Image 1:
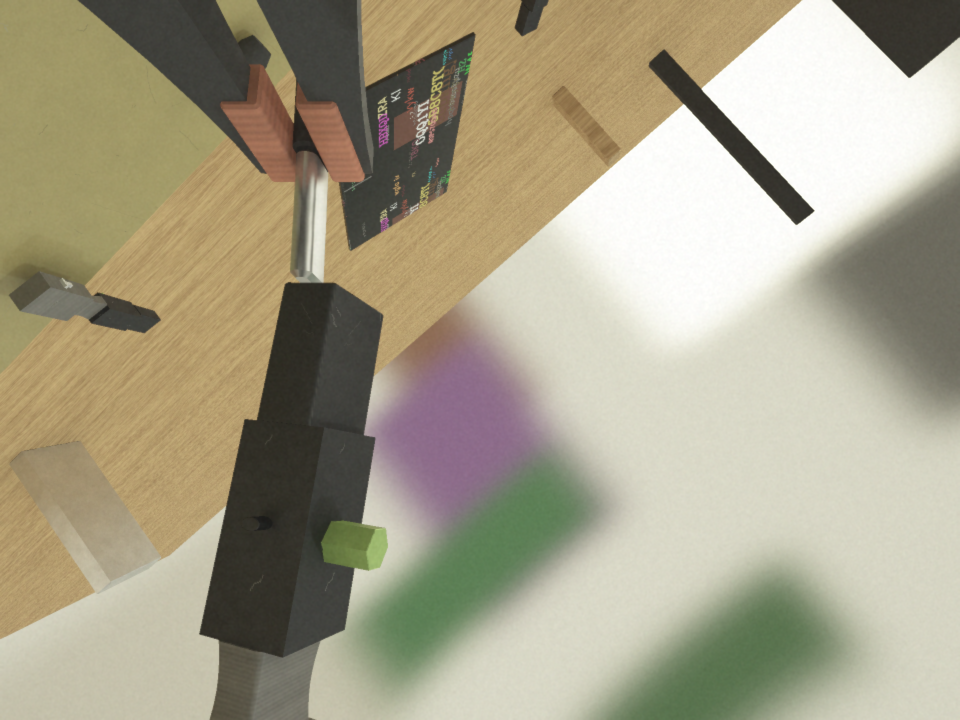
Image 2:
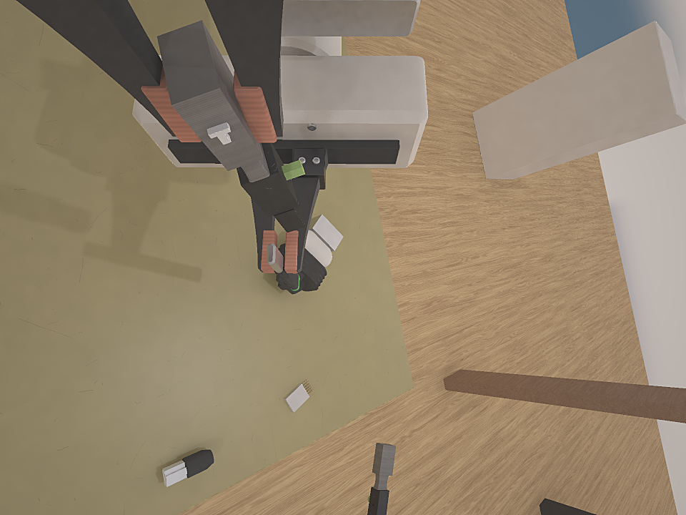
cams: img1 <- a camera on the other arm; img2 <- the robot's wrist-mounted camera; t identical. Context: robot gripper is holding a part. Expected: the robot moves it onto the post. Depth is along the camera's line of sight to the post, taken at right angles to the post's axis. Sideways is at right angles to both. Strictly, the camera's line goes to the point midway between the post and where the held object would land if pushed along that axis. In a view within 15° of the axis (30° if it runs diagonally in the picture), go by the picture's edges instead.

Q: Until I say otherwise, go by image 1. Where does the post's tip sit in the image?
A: (306, 283)

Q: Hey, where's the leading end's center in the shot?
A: (337, 299)

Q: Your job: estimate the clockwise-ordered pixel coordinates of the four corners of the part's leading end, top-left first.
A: (283, 281), (335, 281), (385, 314), (339, 313)

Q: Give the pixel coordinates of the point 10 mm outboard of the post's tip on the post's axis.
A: (304, 334)

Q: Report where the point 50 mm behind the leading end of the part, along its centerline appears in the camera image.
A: (275, 638)

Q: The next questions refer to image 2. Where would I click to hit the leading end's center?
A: (292, 215)

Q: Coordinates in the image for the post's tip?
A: (270, 253)

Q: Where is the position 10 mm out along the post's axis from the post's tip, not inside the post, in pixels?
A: (266, 248)

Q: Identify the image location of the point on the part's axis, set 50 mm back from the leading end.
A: (254, 159)

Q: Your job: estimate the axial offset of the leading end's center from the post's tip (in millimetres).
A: 8 mm

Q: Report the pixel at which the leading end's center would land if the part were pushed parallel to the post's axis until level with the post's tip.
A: (294, 220)

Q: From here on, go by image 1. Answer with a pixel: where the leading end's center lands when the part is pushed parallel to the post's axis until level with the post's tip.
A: (339, 253)

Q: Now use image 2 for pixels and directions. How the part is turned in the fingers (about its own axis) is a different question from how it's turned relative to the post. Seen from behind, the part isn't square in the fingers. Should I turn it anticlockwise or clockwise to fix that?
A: clockwise

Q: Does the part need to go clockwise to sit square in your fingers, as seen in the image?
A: Yes

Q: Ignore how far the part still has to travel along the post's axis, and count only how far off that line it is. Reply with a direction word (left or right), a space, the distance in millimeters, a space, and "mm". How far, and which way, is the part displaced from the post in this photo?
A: right 18 mm

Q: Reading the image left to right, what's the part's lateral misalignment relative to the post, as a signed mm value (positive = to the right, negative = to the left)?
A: +18 mm

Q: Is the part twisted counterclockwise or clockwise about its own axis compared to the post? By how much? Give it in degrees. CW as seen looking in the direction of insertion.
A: counterclockwise, 18°

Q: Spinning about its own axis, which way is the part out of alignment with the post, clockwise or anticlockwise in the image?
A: It's out anticlockwise.

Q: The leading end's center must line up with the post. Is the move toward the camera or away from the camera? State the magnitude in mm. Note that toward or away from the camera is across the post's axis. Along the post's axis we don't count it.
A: toward, 8 mm

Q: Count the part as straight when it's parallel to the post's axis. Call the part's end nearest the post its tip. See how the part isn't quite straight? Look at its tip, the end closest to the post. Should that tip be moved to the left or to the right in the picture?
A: Left

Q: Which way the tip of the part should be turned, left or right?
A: It should be turned to the left.

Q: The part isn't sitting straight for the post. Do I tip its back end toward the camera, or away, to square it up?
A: Toward

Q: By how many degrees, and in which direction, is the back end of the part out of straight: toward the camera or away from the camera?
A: 6°, away from the camera

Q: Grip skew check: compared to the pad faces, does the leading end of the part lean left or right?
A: right
